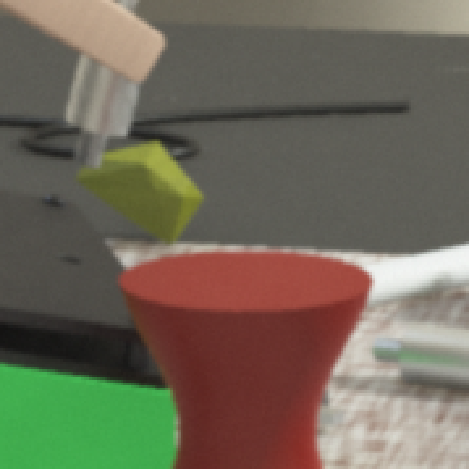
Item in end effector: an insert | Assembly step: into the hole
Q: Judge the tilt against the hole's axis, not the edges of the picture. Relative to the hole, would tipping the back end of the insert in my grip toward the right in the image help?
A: No
